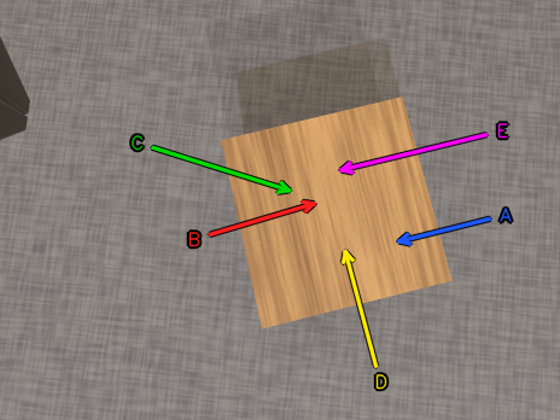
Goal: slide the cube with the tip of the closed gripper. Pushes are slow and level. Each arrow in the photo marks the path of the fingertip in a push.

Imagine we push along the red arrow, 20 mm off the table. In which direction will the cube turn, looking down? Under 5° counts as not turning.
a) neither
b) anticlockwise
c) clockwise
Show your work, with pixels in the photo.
The push goes from [210, 234] to [313, 203].
In the photo, it goes mostly right.
The center of mass is at [335, 214].
The push's line passes above the center of mass.
Pushing right, above the center of mass, turns it clockwise.
Answer: c
